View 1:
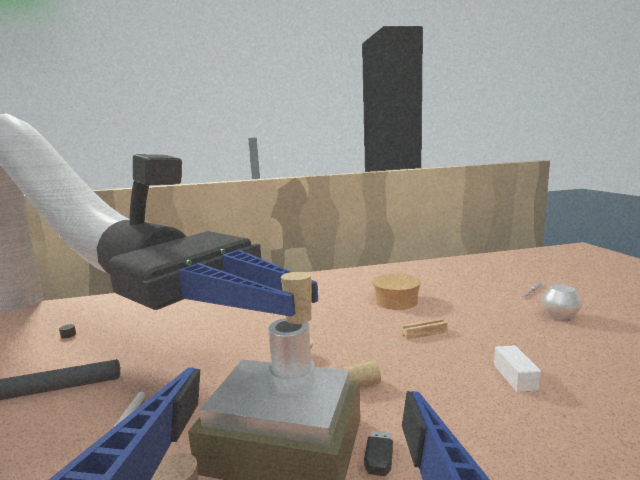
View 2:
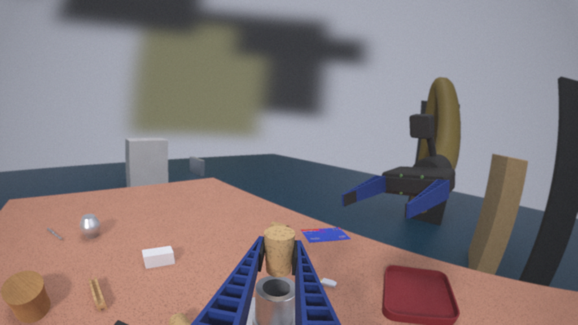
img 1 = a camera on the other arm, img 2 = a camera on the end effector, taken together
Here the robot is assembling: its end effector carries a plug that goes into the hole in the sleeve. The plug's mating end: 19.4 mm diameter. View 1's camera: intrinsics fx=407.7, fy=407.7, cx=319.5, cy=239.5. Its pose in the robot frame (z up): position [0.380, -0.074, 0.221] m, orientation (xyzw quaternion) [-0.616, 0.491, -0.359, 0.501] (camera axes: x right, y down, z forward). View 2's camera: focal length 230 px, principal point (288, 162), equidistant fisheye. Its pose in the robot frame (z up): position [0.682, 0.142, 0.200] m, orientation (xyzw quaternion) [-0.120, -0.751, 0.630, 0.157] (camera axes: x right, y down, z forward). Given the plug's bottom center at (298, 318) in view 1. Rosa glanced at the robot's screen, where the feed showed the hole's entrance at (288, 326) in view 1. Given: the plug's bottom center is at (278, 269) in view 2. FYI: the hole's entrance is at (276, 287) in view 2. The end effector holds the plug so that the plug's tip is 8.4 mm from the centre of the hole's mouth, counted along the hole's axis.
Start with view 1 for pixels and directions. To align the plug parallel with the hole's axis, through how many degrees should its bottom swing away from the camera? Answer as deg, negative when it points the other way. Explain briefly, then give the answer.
Bottom at (298, 318)
30 mm back along its center line: (296, 277)
If it were straight, that would be at (296, 278)
The difference has a component of 0.8 px farther from the camera
At about 0.48 px/mm, that's 0.8 / 0.48 = 1.7 mm
Its back end leans asin(1.7 / 30) = 3° that way, so its bottom points closer to the camera
Answer: +3
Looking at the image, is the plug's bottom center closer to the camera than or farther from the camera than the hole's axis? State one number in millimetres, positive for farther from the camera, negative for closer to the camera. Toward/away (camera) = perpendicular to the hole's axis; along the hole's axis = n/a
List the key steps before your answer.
View 1: bottom at (298, 318), hole at (288, 326)
View 2: bottom at (278, 269), hole at (276, 287)
Let g be the gap along the axis, d the offset away from view 1's camera, and s the offset to the right in view 1
s ≈ 7.6 mm
In view 1 it looks 4.3 mm out along the axis: 0.9 g + 0.43 d - 0.01 s = 4.3
In view 2 it looks 13.2 mm out along the axis: 0.76 g - 0.44 d + 0.47 s = 13.2
Solving: g = 8.4 mm, d = -7.4 mm
Answer: -7.4
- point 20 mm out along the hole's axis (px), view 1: (286, 300)
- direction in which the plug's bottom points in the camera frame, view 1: [0.05, 0.98, 0.19]
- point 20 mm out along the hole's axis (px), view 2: (278, 265)
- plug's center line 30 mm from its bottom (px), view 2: (279, 234)
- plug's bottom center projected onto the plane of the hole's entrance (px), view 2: (277, 278)
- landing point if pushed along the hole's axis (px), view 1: (299, 329)
